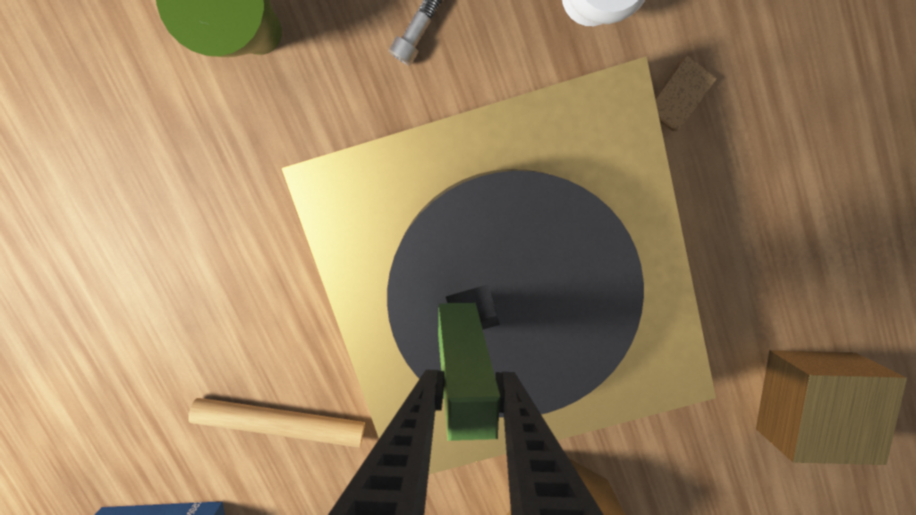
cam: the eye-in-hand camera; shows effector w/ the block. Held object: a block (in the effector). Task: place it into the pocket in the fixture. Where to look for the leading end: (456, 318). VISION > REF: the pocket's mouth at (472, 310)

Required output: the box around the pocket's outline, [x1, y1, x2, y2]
[445, 284, 500, 336]

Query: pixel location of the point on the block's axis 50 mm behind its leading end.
(468, 390)

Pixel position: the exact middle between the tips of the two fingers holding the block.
(469, 378)

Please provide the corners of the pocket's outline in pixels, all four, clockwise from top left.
(445, 296), (488, 284), (500, 324), (457, 336)

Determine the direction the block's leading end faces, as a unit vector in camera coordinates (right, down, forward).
[-0.05, -0.33, 0.94]

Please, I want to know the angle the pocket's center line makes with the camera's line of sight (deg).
18.4°

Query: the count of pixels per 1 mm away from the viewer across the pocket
2.3

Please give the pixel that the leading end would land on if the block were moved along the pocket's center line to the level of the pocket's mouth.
(456, 312)

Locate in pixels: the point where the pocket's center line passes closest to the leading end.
(473, 317)

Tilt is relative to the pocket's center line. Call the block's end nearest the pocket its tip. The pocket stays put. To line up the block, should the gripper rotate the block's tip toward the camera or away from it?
Rotate the tip 7.6° away from the camera.

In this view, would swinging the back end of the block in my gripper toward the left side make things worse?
No

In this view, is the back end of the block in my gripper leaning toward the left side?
No

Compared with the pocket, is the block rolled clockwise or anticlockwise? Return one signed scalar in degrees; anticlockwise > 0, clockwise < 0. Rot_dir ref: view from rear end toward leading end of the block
-16.7

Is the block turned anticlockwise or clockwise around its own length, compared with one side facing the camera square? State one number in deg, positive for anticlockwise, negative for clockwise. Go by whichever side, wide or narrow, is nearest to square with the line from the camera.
-9.4

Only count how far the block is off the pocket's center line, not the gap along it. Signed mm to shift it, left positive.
-7 mm

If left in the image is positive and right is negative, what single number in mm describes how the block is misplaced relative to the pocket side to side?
+7 mm
